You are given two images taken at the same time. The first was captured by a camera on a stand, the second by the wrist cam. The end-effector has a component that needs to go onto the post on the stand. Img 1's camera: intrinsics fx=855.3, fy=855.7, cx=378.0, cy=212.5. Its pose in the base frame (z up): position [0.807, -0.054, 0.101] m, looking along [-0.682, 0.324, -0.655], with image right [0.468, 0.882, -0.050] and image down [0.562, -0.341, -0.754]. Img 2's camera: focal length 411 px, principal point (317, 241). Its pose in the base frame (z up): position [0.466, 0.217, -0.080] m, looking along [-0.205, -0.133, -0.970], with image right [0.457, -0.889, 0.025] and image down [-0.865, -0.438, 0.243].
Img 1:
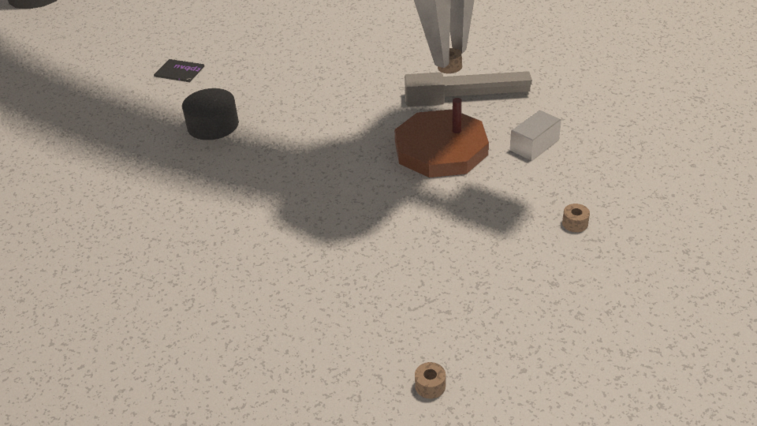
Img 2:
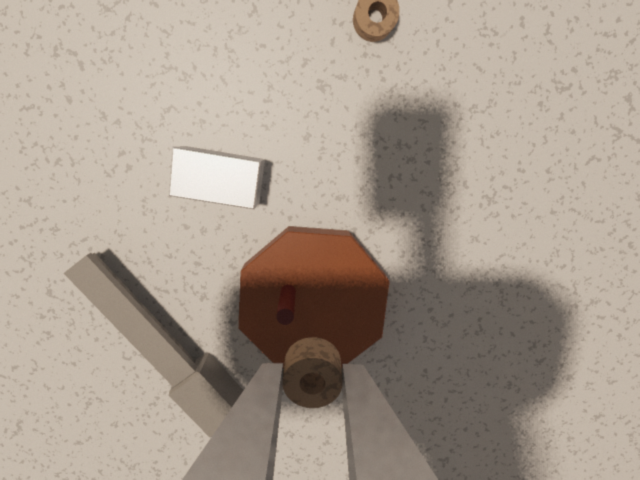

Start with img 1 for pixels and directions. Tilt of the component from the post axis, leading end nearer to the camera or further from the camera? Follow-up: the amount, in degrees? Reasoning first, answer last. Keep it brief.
Leading end at (450, 67)
10 mm back along its center line: (449, 53)
If it were straight, that would be at (450, 53)
The difference has a component of 0.5 px further from the camera
At about 0.84 px/mm, that's 0.5 / 0.84 = 0.6 mm
Its rear end leans asin(0.6 / 10) = 3° that way, so its leading end points nearer to the camera
=> nearer, 3°

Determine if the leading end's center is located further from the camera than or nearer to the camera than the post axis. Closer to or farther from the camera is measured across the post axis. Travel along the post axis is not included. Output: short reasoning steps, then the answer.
Img 1: leading end at (450, 67), post at (457, 100)
Img 2: leading end at (312, 361), post at (285, 316)
Let g be the gap along the axis, d the offset away from img 1's camera, and s the offset to the right in img 1
s ≈ -4.7 mm
In img 1 it looks 20.0 mm out along the axis: 0.83 g + 0.55 d = 20.0
In img 2 it looks 9.1 mm across the axis (right is positive): -0.78 d - 0.62 s = 9.1
Solving: g = 29.4 mm, d = -7.9 mm
=> nearer

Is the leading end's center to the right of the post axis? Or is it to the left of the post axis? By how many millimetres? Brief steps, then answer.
Leading end at (450, 67), post at (457, 100)
Gap along the axis ≈ 29.2 mm
Pushed straight on, it lands at (449, 107)
Its miss has a component of 7.3 px to the left
Scale that way ≈ 1.55 px/mm
Offset = 7.3 / 1.55 = 4.7 mm
=> left, 4.7 mm
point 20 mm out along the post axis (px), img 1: (457, 73)
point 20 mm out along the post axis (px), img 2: (281, 345)
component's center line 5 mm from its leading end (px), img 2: (312, 372)
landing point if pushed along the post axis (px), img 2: (311, 316)
